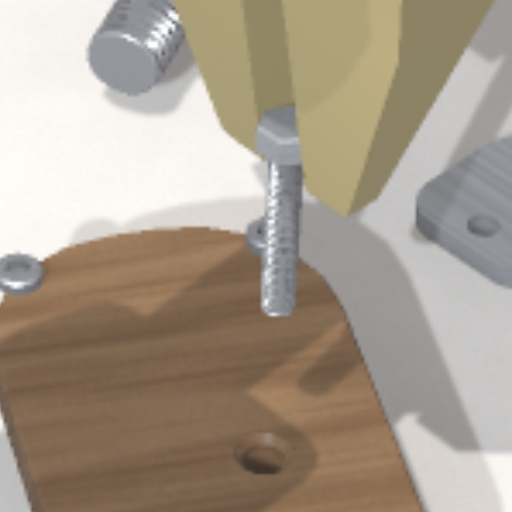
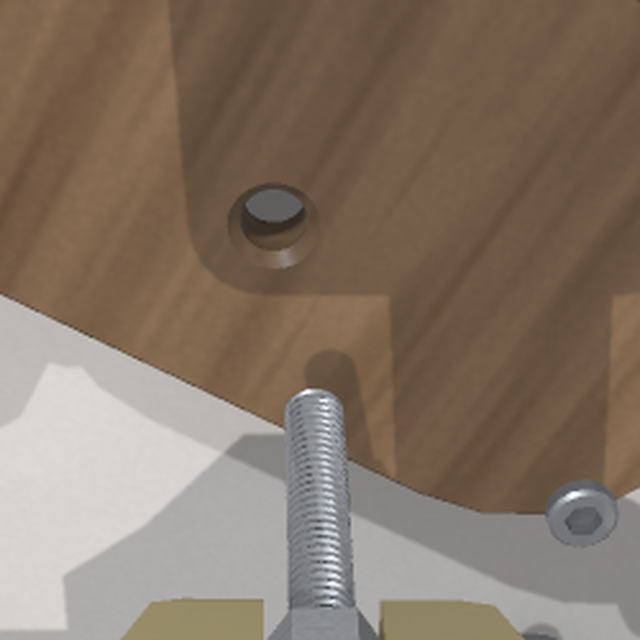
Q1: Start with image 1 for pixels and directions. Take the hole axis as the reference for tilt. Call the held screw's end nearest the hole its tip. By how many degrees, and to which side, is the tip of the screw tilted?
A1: 1.8° to the left

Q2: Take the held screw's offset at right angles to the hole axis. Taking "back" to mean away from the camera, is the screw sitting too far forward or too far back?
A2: too far back

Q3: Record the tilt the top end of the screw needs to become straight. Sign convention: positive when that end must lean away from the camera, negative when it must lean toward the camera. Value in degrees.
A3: -2.6°

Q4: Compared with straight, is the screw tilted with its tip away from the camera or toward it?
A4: It's tilted with its tip toward the camera.

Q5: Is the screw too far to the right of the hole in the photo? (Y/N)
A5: Y

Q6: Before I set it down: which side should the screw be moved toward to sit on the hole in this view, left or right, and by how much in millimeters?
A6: Left, 1 millimeter

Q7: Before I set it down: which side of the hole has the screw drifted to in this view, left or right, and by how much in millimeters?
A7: Right, 1 millimeter
